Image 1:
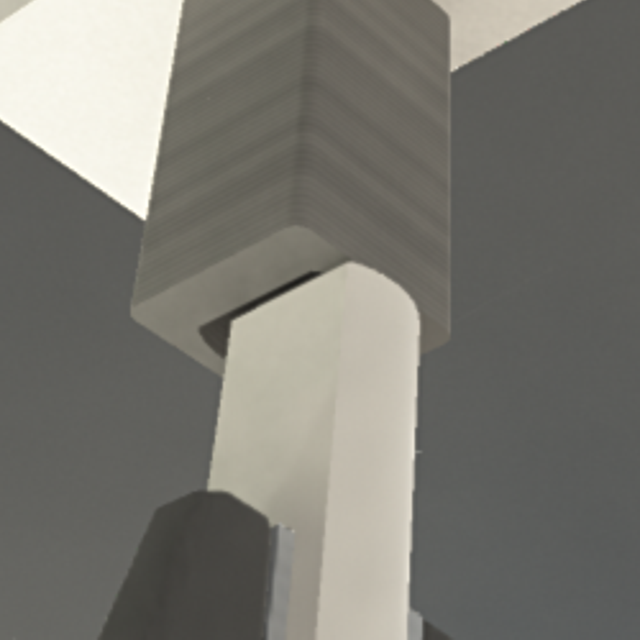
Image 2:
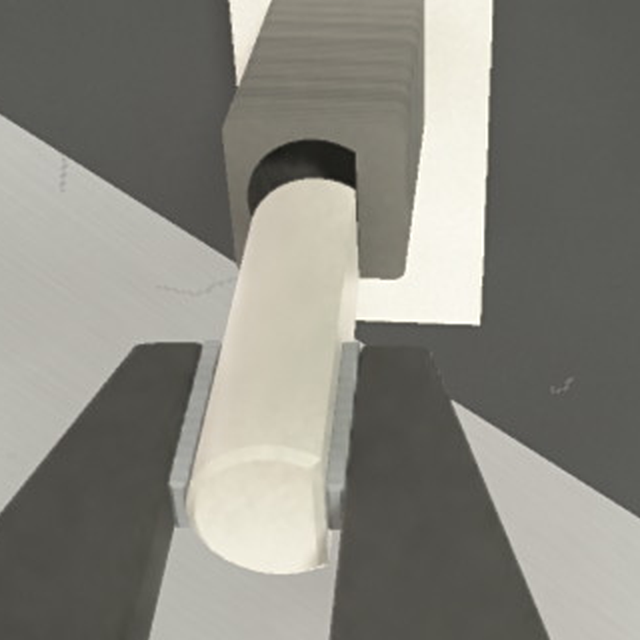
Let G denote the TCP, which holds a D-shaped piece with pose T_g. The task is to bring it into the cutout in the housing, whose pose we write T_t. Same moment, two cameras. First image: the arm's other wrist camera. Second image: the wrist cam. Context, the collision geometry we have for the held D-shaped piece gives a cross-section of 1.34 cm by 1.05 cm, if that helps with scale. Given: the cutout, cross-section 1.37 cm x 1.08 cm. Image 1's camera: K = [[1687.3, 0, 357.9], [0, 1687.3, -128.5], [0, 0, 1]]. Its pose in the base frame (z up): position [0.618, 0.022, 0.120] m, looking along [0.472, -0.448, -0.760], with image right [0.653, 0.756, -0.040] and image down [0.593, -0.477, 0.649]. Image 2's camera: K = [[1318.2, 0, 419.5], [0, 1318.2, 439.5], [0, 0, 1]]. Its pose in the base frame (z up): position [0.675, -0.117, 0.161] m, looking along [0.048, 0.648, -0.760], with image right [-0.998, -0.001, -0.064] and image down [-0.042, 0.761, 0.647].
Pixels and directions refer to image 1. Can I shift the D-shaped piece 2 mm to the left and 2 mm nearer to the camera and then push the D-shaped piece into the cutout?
Not yet. That move goes the wrong way. Shift the D-shaped piece 2 mm to the left and 2 mm further from the camera. Then push it straight in.

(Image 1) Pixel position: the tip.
(325, 310)

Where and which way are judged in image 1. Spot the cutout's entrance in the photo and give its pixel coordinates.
(290, 325)

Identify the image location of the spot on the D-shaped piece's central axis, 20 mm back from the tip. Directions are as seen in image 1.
(300, 578)

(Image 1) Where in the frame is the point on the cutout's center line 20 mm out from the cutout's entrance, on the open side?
(268, 595)

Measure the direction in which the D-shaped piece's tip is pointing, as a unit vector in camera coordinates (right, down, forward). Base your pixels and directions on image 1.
[0.06, -0.63, 0.78]

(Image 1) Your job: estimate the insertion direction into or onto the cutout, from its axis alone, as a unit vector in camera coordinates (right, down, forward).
[0.04, -0.65, 0.76]

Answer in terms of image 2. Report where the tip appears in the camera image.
(319, 235)

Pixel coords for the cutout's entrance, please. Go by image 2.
(317, 203)

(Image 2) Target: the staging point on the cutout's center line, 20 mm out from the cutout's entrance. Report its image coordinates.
(288, 322)

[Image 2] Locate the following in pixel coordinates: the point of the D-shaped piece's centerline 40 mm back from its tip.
(273, 517)

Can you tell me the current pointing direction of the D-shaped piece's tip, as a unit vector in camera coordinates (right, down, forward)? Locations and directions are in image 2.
[0.03, -0.65, 0.76]

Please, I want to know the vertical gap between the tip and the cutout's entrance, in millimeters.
0 mm

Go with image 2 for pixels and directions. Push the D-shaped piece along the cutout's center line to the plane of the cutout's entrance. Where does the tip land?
(319, 233)

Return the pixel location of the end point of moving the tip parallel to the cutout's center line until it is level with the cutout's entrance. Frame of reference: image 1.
(326, 307)
